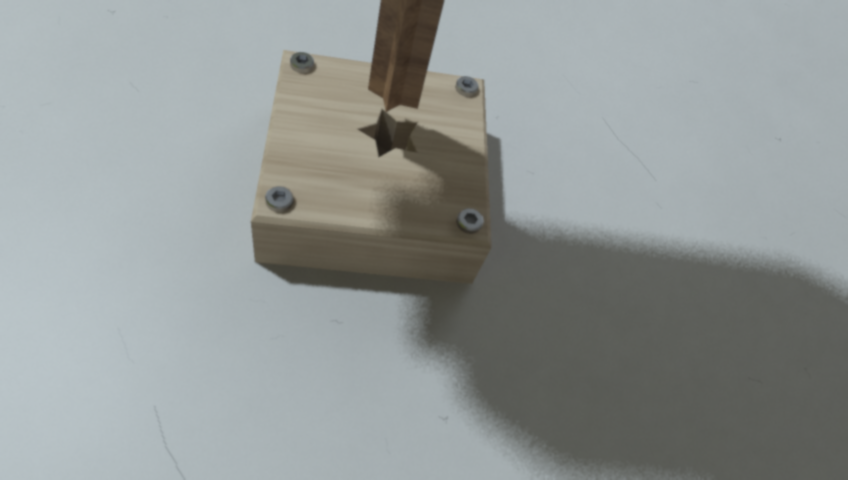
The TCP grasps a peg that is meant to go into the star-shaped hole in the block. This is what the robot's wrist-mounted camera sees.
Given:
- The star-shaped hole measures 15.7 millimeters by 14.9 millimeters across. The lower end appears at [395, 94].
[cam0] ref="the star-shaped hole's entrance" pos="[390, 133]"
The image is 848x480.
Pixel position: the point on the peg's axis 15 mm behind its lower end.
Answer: [405, 45]

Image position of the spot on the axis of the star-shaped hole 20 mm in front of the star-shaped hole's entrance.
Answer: [402, 74]

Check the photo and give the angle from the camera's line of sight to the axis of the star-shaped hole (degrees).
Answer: 40.8°

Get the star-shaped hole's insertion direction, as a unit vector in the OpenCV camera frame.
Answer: [-0.18, 0.50, 0.85]

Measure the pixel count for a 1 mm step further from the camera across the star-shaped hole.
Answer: 3.1

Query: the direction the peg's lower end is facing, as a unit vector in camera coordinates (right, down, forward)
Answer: [-0.18, 0.50, 0.85]

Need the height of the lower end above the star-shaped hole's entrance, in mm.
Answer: 12 mm

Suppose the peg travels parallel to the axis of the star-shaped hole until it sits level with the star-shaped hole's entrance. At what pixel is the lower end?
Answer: [389, 126]

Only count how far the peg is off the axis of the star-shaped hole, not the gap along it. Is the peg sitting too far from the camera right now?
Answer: Yes

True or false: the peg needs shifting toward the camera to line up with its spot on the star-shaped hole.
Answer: True
